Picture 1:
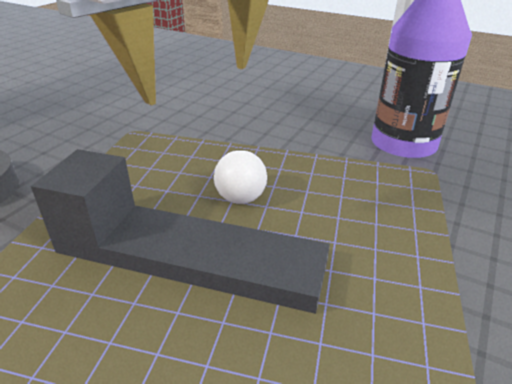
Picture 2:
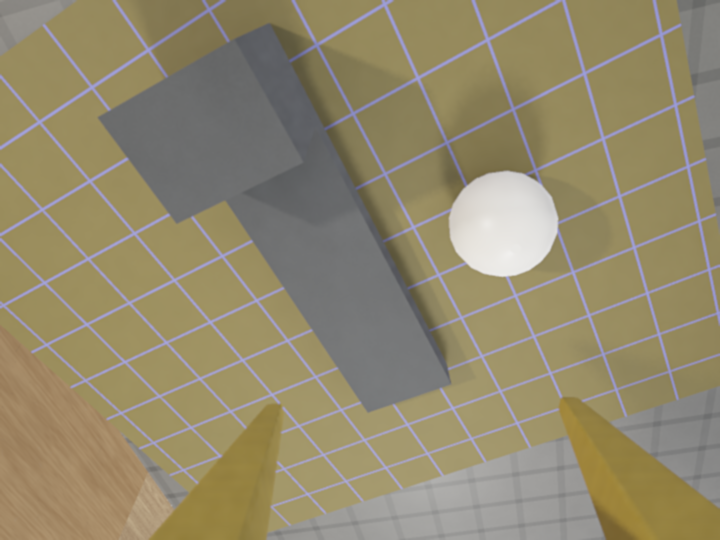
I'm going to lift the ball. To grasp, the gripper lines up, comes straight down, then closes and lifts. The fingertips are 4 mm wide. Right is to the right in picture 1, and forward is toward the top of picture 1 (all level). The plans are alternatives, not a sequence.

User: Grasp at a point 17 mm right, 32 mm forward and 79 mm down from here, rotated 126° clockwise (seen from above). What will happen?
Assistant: It's held firmly, and lifts cleanly.

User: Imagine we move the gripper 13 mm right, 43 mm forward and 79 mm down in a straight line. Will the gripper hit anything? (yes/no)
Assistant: no

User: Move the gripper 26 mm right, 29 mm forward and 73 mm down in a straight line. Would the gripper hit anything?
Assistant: No.

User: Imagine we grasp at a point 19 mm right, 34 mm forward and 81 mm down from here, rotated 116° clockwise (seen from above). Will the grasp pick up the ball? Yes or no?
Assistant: Yes

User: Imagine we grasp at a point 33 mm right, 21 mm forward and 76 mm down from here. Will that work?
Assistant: No

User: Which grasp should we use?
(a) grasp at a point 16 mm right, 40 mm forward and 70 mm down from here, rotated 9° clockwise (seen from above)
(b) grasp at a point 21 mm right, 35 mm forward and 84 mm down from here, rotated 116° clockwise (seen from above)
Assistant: (b)
